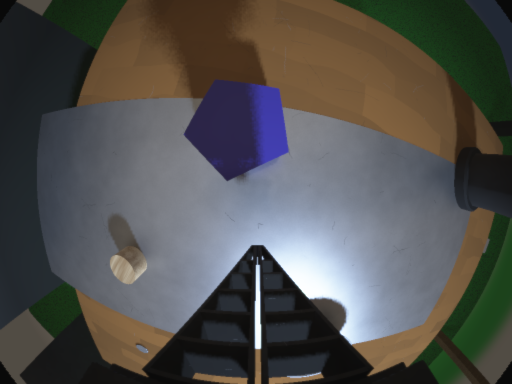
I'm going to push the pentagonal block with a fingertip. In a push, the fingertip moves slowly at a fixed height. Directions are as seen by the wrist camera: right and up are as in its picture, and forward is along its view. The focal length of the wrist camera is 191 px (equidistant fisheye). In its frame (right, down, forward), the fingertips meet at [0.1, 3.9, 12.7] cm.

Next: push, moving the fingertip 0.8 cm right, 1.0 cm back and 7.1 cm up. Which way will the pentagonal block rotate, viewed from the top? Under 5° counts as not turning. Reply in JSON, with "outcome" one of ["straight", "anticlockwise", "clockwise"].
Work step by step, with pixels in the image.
The push goes from [257, 249] to [270, 141].
In the image, it goes mostly up.
The center of mass is at [240, 130].
The push's line passes right of the center of mass.
Pushing up, right of the center of mass, turns it counterclockwise.
Answer: {"outcome": "anticlockwise"}

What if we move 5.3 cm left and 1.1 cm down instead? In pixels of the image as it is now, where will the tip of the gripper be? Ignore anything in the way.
[184, 260]
